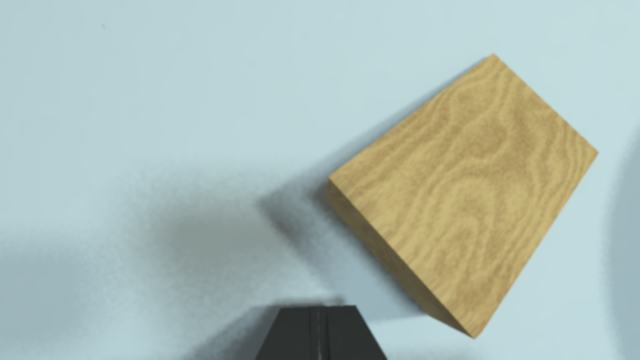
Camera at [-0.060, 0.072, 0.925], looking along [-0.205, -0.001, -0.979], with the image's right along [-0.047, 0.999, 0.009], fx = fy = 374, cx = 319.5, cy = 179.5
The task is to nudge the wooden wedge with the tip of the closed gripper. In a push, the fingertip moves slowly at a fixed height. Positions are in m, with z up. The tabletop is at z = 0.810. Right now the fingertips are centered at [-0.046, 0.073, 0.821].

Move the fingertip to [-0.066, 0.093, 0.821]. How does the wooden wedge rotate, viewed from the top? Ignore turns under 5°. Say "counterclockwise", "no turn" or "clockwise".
no turn

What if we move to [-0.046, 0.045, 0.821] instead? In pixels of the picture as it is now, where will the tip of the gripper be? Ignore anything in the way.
[213, 307]

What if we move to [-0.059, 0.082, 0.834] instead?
[359, 268]
